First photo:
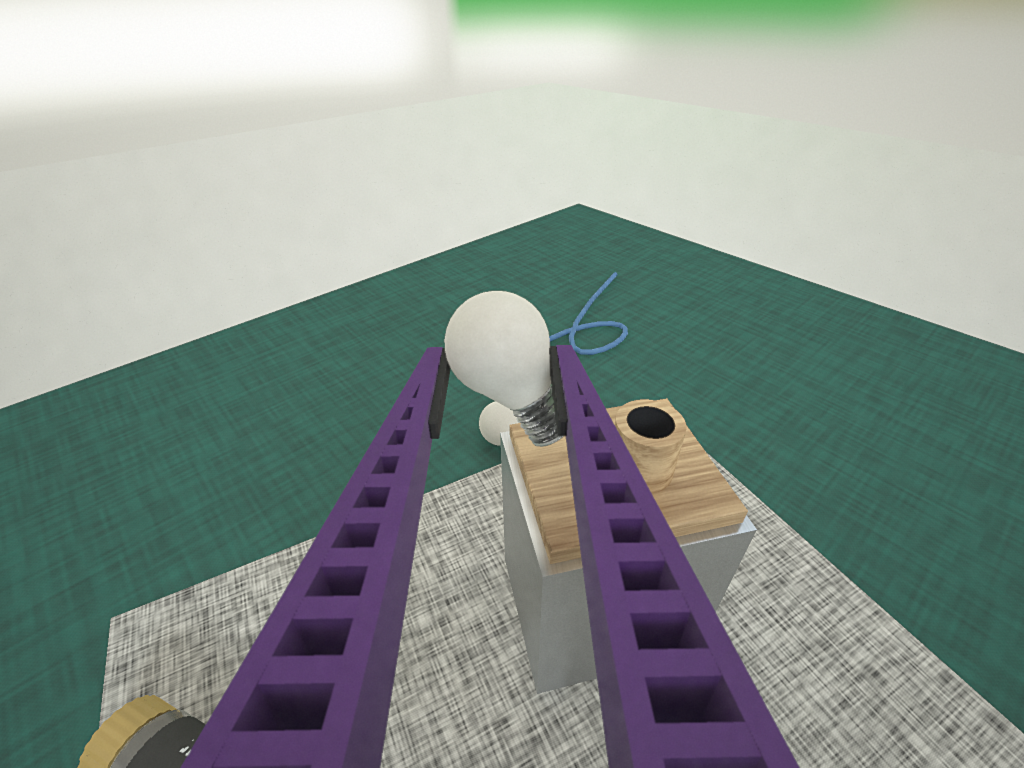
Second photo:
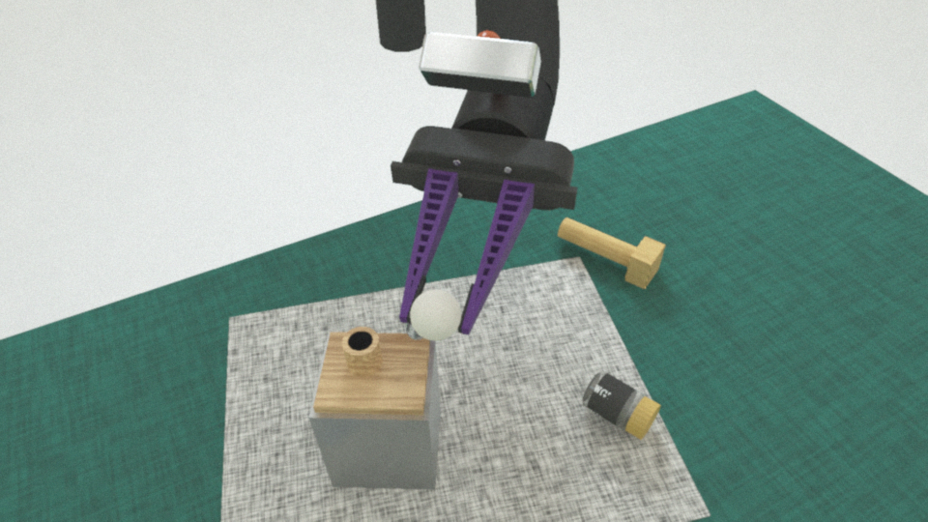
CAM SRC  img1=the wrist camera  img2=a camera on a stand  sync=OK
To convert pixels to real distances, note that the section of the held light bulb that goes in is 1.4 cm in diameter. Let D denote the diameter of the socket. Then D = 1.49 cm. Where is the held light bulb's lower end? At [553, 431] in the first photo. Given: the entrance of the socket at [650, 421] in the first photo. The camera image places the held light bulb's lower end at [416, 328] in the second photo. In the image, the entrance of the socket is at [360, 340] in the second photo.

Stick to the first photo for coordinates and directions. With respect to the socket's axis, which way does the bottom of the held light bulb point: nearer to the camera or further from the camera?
nearer
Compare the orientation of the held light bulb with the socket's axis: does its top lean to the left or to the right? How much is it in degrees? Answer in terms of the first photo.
left, 32.9°
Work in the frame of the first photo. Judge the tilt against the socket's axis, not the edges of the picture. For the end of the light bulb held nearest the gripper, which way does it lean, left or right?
left
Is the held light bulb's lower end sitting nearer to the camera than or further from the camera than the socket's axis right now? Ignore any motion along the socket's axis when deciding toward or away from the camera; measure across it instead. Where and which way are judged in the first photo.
nearer
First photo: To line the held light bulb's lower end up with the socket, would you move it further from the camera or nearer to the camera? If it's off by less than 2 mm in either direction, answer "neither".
further
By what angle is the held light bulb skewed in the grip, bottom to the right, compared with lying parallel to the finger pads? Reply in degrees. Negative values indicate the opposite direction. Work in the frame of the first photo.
29.9
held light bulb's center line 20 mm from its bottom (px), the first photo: [517, 376]
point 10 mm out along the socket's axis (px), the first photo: [656, 397]
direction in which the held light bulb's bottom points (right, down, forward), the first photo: [0.51, 0.79, 0.33]
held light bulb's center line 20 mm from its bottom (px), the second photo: [428, 320]
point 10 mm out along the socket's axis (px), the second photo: [358, 330]
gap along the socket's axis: 0.007 m
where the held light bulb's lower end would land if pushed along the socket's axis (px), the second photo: [416, 336]
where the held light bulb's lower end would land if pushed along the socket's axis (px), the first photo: [552, 449]
